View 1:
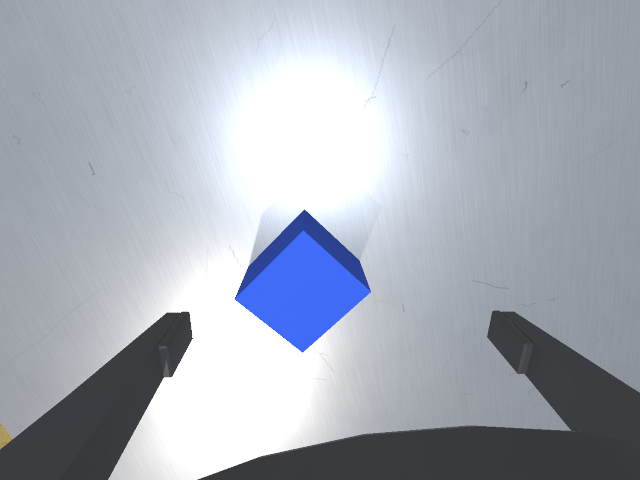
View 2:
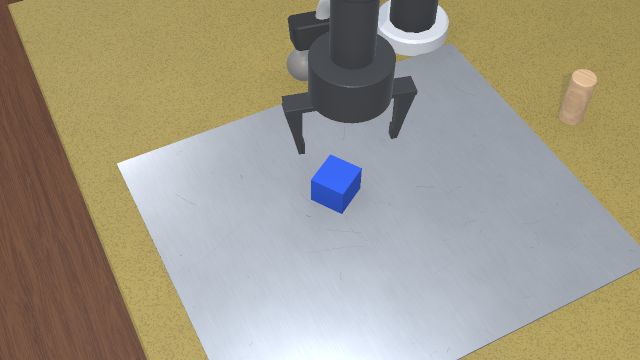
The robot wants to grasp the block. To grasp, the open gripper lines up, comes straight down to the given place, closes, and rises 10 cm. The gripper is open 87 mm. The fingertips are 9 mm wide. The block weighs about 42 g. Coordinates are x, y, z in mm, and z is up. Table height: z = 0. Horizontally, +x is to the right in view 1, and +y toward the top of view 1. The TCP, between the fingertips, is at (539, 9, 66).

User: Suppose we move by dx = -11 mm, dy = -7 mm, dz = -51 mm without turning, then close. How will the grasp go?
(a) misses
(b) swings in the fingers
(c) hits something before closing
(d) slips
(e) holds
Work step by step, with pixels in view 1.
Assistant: Open fingertips: (206, 273) and (404, 273)
Their height above the table: 15 mm
Way in: clear.
The fingers overlap it by 17 mm from their tips.
Width at the pads: 53 mm
Once gripped, the pads press on it head-on.
Weight: about 42 g
Center of mass: (303, 277), 2 mm horizontally from the middle of where it's gripped
The pads can hold that.
Answer: e

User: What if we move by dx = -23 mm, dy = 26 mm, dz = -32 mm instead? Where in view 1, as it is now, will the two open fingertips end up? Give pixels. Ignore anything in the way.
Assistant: (147, 210) and (394, 211)

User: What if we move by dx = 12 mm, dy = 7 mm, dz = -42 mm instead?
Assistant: (253, 249) and (467, 250)
